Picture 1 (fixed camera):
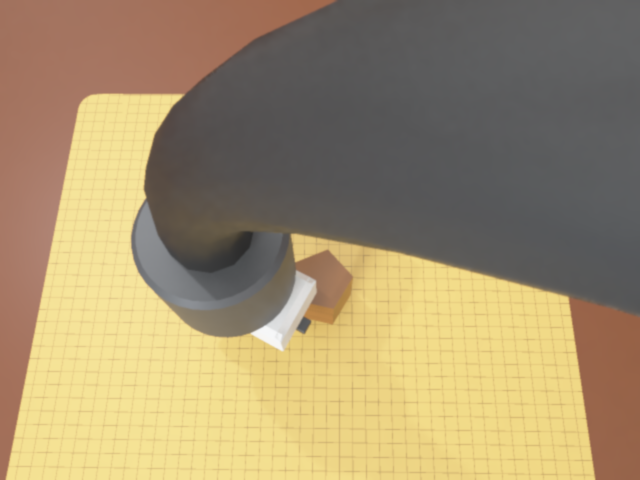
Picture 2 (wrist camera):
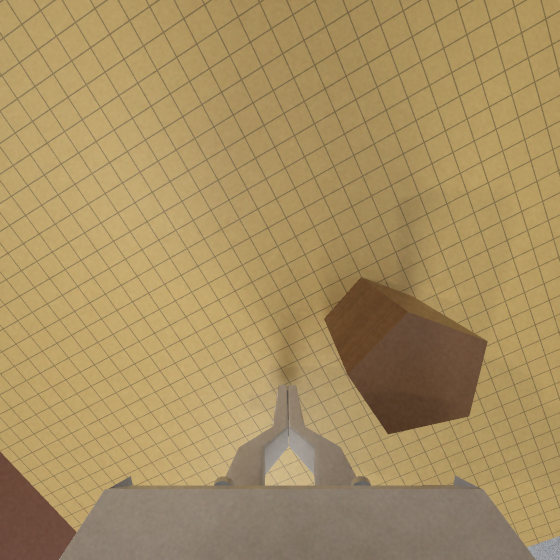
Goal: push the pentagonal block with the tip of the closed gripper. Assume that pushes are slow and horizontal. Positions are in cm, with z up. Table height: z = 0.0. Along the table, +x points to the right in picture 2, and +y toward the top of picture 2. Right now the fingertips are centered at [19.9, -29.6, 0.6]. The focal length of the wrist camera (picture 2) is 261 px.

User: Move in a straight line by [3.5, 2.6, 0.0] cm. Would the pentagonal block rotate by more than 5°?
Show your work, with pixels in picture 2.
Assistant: The push goes from [287, 394] to [368, 343].
In picture 2, it goes mostly right.
The center of mass is at [389, 343]. Projected to the push's height, it's at [374, 325].
The push's line passes below the center of mass.
Pushing right, below the center of mass, turns it counterclockwise.
Answer: Yes

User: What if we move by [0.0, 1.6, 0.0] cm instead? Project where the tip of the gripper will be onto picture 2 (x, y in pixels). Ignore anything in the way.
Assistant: [287, 364]

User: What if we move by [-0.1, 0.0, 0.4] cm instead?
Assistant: [286, 400]
